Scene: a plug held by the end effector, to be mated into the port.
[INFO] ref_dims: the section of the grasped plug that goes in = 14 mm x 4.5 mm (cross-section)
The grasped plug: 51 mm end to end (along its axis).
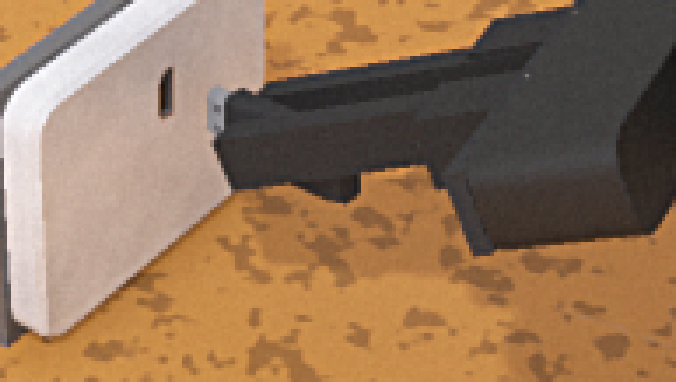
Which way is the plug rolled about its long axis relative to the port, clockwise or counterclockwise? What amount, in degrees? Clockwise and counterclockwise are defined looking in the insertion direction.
Can't tell exactly from this view: probably between 18.0 degrees clockwise and 14.0 degrees counterclockwise. A closer look or another angle would help.

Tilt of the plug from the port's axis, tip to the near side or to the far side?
Far side

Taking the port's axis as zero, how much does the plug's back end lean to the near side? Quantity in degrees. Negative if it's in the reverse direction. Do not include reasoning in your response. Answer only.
+11.4

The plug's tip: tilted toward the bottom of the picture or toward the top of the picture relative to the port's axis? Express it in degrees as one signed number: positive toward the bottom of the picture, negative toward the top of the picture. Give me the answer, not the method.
+0.1

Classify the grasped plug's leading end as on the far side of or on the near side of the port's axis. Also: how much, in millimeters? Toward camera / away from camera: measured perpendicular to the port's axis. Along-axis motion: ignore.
8.3 mm to the far side

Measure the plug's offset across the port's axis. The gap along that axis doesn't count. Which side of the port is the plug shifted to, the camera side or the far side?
The far side, 8.3 mm.
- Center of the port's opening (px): (165, 94)
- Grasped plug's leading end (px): (211, 110)
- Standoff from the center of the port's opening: 10.3 mm
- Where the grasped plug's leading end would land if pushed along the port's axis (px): (181, 97)
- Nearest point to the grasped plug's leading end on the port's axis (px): (196, 108)
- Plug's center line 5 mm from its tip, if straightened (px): (226, 117)
